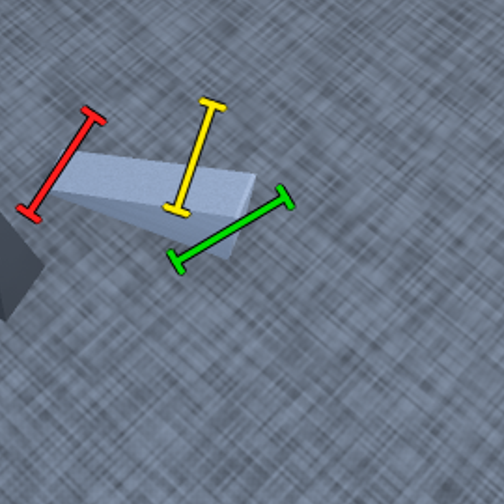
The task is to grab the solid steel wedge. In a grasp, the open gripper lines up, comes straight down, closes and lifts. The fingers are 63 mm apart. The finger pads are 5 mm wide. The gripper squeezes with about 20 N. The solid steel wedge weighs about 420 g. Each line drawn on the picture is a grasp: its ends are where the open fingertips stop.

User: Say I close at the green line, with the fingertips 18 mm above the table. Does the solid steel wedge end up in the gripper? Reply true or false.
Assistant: false
